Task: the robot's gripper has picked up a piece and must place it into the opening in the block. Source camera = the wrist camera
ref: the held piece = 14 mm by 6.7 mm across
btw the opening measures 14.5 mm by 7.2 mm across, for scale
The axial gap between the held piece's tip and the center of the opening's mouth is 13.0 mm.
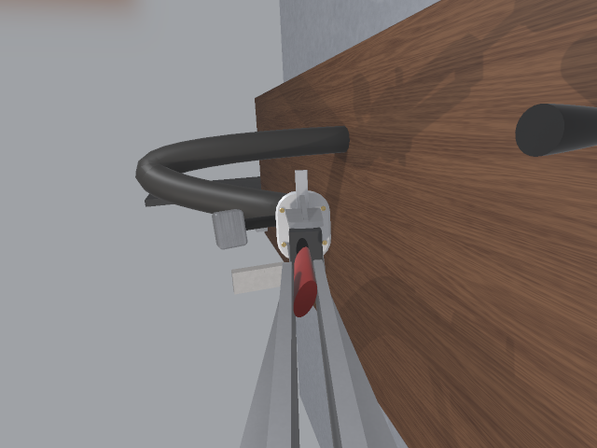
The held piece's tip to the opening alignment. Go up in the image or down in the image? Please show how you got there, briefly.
Leading end at (302, 259), opening at (302, 250)
Gap along the axis ≈ 13.0 mm
Pushed straight in, it lands at (301, 254)
Its miss has a component of 3.8 px down in the image
Scale that way ≈ 1.72 px/mm
Offset = 3.8 / 1.72 = 2.2 mm
Final answer: up
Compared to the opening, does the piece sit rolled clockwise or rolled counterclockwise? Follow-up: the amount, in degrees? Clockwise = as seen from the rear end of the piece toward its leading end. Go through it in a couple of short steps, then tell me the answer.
Across its leading end, its midline runs from (296, 256) to (307, 261)
Matched to the opening, that would run from (295, 259) to (308, 258)
So it's rolled about 26° clockwise
Final answer: 26° clockwise
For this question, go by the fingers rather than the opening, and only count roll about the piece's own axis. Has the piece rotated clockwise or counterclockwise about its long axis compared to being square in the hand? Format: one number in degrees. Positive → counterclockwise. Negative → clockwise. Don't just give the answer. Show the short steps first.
Across its leading end, its midline runs from (296, 256) to (307, 261)
Square in the fingers, that would run from (295, 259) to (308, 258)
So it's rolled about 28° clockwise
Final answer: -28
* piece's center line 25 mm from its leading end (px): (302, 270)
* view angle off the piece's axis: 12°
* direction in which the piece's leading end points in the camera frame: [-0.01, -0.11, 0.99]
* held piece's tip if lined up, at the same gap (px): (303, 255)
